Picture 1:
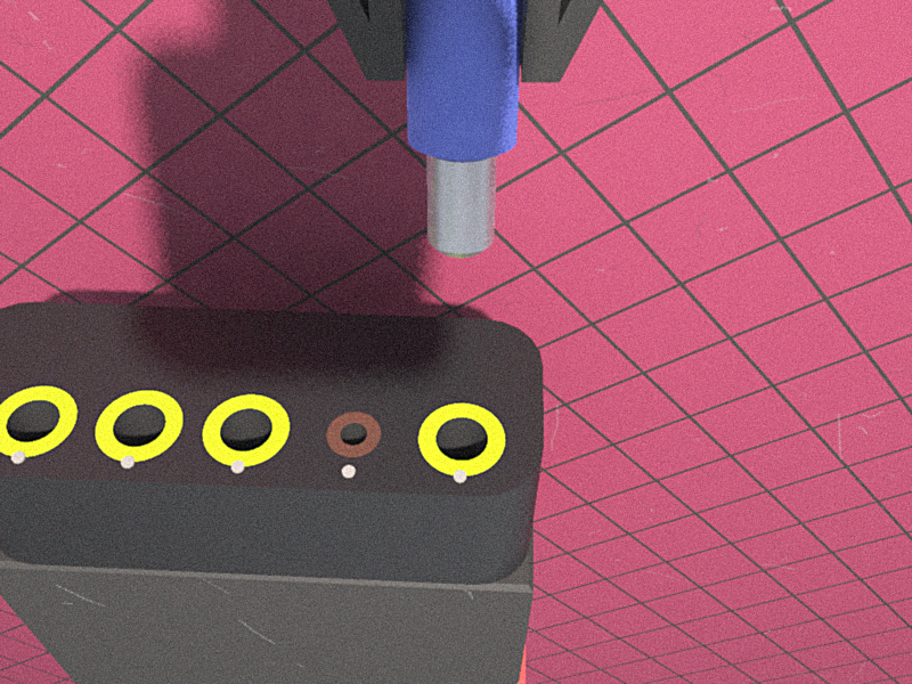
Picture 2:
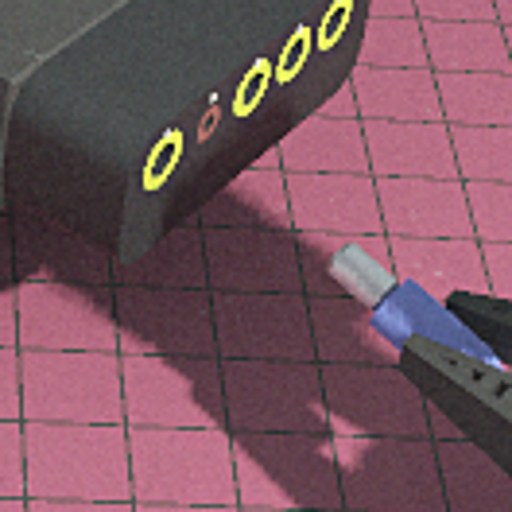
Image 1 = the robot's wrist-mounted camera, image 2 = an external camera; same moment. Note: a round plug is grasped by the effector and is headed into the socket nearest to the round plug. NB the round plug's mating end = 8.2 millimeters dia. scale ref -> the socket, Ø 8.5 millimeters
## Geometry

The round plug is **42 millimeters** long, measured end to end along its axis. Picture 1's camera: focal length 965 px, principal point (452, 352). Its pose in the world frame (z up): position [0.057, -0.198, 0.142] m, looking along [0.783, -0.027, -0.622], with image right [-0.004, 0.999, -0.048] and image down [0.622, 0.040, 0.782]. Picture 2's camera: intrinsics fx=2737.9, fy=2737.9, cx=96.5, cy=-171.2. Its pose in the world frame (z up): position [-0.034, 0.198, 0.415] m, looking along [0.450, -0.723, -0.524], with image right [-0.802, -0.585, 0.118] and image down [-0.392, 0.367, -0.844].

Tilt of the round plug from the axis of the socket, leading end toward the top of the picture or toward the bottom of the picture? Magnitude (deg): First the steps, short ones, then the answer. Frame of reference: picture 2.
Leading end at (336, 253)
20 mm back along its center line: (411, 320)
If it were straight, that would be at (421, 299)
The difference has a component of 22.7 px toward the bottom of the picture
At about 5.02 px/mm, that's 22.7 / 5.02 = 4.5 mm
Its tail end leans asin(4.5 / 20) = 13° that way, so its leading end points toward the top of the picture
Answer: up, 13°
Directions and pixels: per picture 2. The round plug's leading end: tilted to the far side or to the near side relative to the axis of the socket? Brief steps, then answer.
If it were straight, the round plug would be seen about 72° from end-on
It's seen about 85° from end-on
Its tail end leans 85 - 72 = 13° to the far side, so its leading end points to the near side
Answer: near side
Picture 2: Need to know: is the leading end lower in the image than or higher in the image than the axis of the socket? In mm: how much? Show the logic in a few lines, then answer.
Leading end at (336, 253), socket at (162, 160)
Gap along the axis ≈ 43.0 mm
Pushed straight in, it lands at (164, 158)
Its miss has a component of 2.0 px toward the top of the picture
Scale that way ≈ 4.79 px/mm
Offset = 2.0 / 4.79 = 0.4 mm
Answer: higher, 0.4 mm
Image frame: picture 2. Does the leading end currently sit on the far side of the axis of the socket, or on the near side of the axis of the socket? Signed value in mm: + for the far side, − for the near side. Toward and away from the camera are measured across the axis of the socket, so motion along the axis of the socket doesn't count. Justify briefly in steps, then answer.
Picture 2: leading end at (336, 253), socket at (162, 160)
Picture 1: leading end at (460, 247), socket at (461, 438)
Let g be the gap along the axis, d the offset away from picture 2's camera, and s the offset downward in picture 2
s ≈ -0.4 mm
In picture 2 it looks 39.9 mm out along the axis: 0.92 g + 0.38 d = 39.9
In picture 1 it looks -0.6 mm across the axis (right is positive): -0.73 d + 0.69 s = -0.6
Solving: g = 43.2 mm, d = 0.4 mm
Answer: 0.4
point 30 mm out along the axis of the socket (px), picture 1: (464, 315)
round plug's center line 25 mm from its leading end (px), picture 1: (463, 43)
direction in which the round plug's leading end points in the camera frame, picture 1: [-0.01, 0.84, 0.55]
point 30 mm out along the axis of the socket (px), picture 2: (281, 225)
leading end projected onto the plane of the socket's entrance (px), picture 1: (457, 438)
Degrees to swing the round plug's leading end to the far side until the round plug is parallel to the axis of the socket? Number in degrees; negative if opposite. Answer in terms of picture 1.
18
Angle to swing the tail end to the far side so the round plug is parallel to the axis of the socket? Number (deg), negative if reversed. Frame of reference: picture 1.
-18
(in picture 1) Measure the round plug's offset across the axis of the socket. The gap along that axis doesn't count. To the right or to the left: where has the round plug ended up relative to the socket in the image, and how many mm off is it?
To the left, 0.6 mm
